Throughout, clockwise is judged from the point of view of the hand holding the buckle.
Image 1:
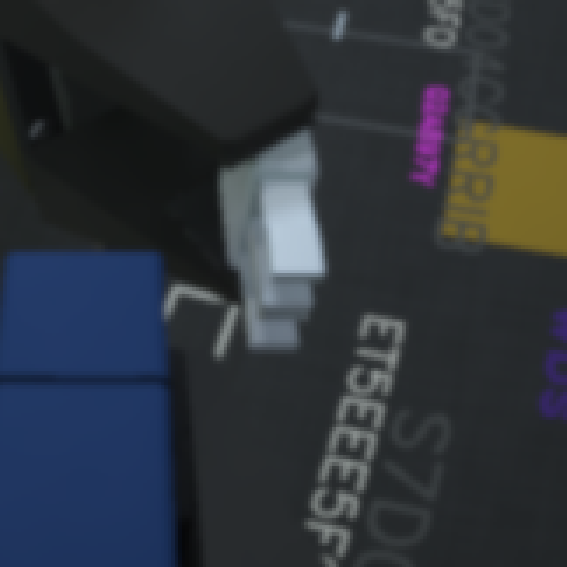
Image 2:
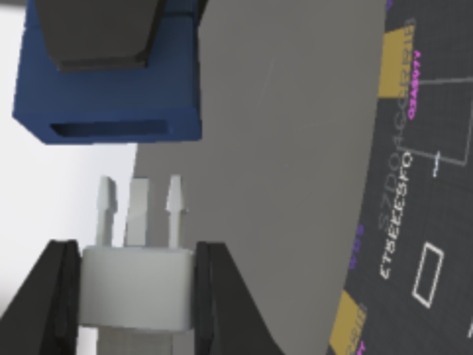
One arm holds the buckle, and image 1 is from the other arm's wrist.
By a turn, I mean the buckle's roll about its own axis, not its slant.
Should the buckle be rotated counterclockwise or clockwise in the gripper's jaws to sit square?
clockwise
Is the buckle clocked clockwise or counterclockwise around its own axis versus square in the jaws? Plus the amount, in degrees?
12° counterclockwise
